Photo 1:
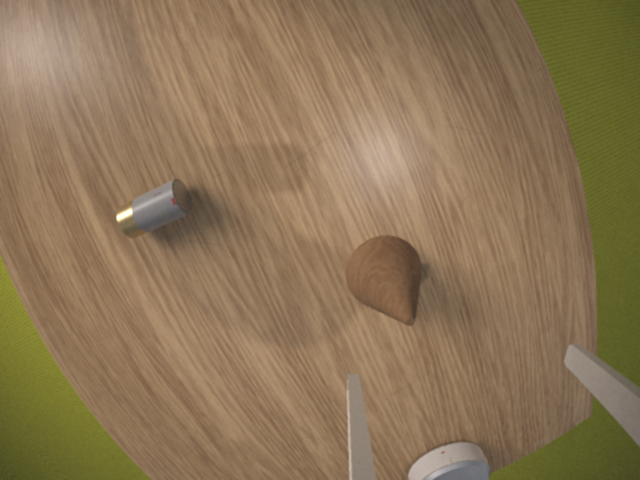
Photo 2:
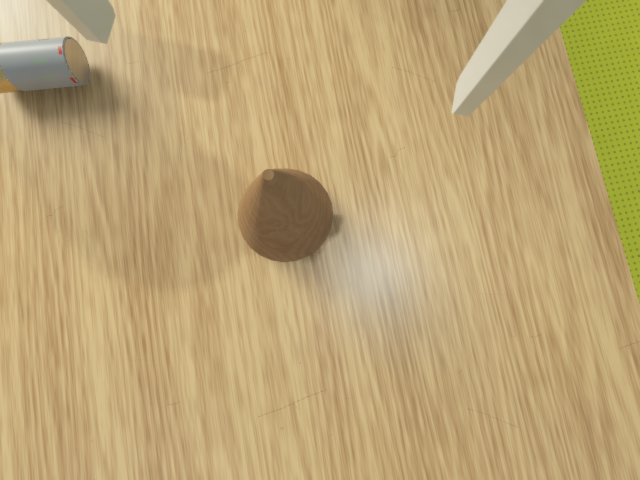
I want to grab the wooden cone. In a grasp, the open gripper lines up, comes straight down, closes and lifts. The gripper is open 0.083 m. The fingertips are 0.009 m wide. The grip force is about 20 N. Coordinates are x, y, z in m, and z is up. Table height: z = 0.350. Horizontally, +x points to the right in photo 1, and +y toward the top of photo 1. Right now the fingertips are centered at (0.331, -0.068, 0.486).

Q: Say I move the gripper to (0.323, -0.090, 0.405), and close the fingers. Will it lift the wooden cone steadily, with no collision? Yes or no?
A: No

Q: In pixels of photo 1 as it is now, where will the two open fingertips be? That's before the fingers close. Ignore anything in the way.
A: (328, 325) and (466, 317)

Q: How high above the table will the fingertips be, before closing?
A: 0.055 m

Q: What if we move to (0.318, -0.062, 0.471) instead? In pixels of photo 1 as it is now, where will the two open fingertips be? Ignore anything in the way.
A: (319, 344) and (527, 326)

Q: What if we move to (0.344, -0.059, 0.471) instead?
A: (391, 334) and (571, 313)

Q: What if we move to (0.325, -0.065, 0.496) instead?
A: (341, 394) and (571, 361)

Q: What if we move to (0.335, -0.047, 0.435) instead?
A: (357, 270) and (520, 263)

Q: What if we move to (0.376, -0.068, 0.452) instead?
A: (453, 327) and (588, 308)

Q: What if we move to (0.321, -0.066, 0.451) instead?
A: (325, 327) and (507, 314)

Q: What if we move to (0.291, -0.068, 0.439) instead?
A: (258, 316) and (438, 310)

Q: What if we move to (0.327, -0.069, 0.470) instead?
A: (342, 358) and (537, 338)
